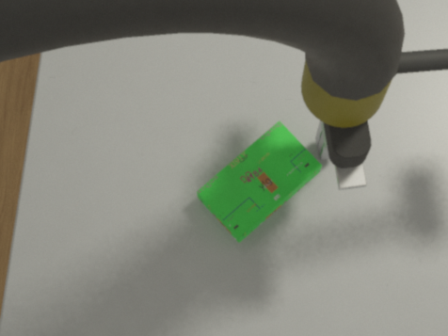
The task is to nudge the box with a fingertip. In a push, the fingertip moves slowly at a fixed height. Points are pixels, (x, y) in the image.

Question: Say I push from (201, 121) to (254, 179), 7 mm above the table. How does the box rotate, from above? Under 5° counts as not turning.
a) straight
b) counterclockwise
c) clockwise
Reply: a
